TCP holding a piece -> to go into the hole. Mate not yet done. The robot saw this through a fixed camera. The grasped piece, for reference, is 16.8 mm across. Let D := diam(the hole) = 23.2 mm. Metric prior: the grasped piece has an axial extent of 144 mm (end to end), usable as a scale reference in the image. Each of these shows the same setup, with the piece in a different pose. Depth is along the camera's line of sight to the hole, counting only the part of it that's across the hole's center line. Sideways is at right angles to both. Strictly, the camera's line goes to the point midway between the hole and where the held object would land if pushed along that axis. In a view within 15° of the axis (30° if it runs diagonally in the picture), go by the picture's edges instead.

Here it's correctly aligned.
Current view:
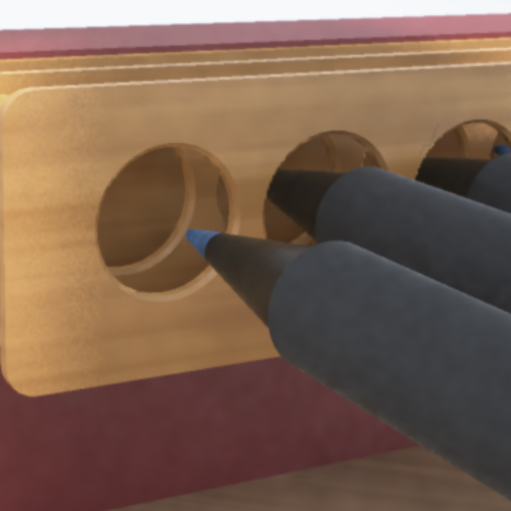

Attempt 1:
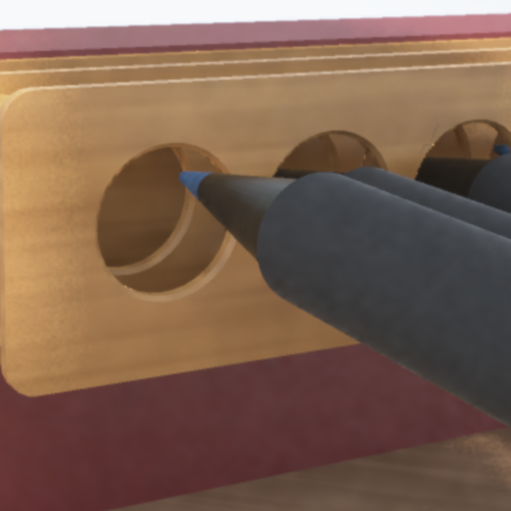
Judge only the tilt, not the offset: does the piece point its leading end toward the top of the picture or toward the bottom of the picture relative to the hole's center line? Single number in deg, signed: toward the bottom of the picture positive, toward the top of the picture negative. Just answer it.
0

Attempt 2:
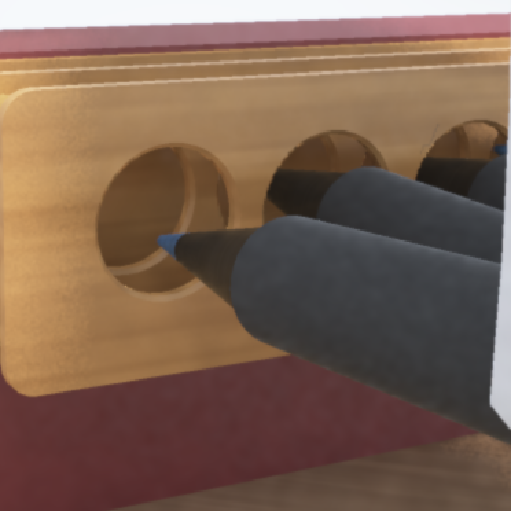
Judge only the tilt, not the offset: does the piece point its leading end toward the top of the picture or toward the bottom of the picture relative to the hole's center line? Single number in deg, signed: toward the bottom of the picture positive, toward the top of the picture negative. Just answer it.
5

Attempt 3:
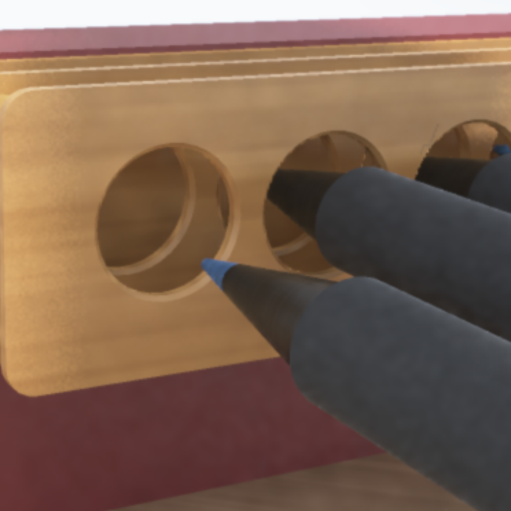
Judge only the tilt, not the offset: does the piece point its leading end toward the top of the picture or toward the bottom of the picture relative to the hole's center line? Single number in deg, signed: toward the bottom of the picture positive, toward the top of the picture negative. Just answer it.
0

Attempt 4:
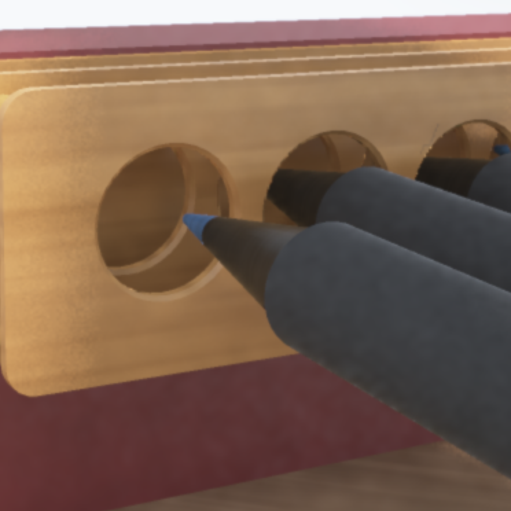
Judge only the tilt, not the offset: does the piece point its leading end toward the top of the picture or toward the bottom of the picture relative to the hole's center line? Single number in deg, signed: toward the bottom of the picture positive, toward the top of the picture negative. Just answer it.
0

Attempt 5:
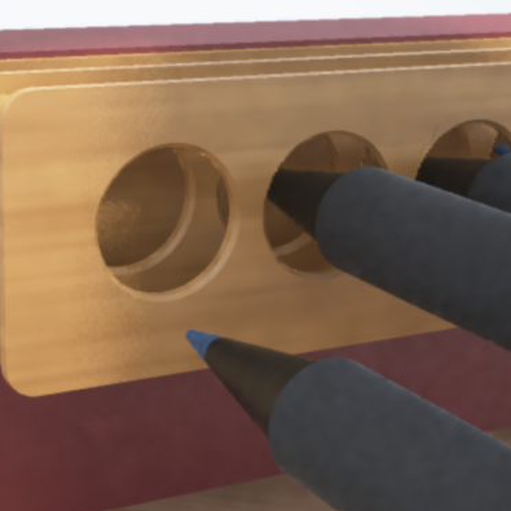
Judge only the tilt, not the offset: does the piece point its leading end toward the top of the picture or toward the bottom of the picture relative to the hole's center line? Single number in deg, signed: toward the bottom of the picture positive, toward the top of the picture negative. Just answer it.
1

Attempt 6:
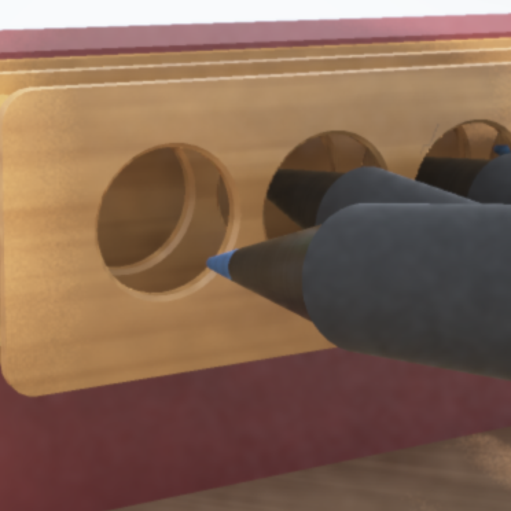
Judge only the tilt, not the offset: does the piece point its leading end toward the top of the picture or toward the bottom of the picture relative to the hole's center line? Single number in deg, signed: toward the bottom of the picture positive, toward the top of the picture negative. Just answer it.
11

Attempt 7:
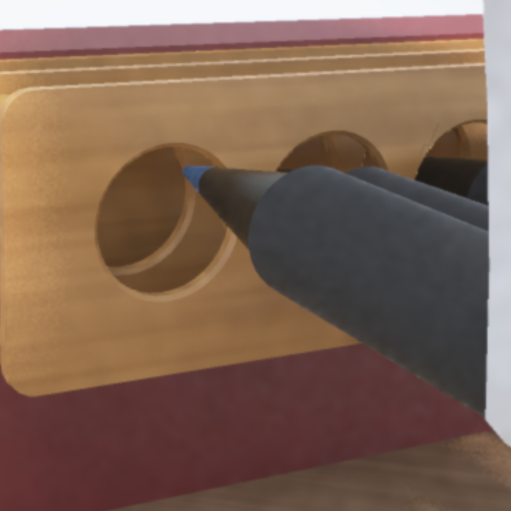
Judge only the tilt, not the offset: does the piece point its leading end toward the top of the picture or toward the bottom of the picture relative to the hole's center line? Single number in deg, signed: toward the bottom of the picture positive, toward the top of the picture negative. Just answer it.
-1
